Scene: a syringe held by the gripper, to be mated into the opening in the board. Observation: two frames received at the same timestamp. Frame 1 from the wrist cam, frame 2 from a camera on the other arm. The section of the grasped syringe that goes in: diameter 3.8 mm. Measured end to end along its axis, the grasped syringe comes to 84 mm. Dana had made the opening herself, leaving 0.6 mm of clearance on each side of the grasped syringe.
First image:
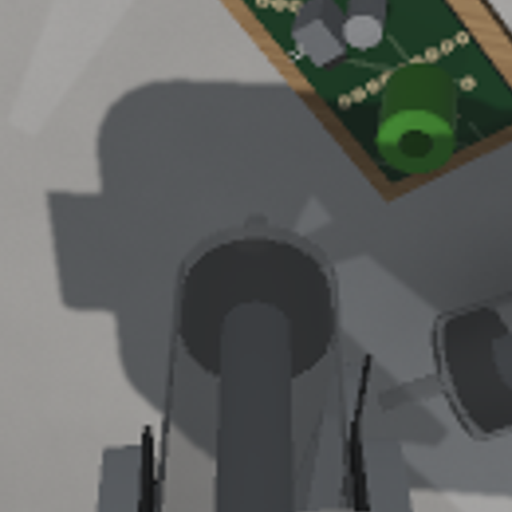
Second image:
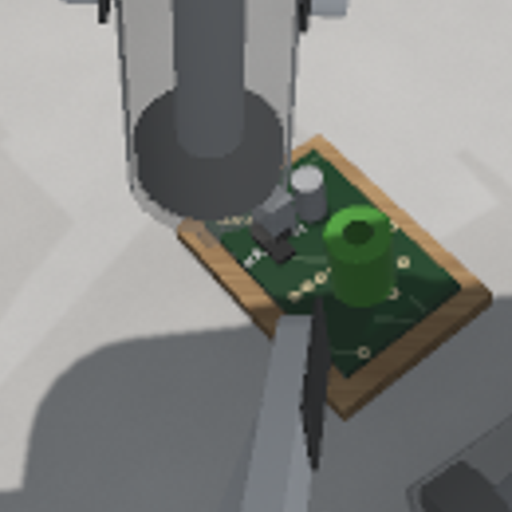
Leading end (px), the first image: [257, 222]
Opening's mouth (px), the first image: [415, 144]
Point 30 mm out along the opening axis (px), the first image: [401, 283]
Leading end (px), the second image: [210, 239]
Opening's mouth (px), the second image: [358, 232]
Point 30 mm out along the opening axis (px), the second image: [344, 103]
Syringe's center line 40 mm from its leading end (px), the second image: [209, 34]
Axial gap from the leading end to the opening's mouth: 11 mm
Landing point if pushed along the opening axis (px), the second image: [222, 283]
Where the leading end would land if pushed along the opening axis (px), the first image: [268, 174]
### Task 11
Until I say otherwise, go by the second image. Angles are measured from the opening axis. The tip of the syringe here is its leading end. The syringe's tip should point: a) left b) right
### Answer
b
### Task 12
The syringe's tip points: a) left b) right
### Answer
a
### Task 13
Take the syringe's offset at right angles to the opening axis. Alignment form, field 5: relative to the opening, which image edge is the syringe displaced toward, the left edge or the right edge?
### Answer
Left edge
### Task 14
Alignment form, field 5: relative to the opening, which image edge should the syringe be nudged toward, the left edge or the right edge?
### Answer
Right edge
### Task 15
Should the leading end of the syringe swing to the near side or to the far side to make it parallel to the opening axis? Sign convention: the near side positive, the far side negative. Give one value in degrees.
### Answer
-1
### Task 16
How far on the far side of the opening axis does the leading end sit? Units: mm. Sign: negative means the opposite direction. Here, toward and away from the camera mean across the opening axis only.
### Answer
-4
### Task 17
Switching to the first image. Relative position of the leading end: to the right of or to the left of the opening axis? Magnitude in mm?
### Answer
Left, 20 mm
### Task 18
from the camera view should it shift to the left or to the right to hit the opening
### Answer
to the right
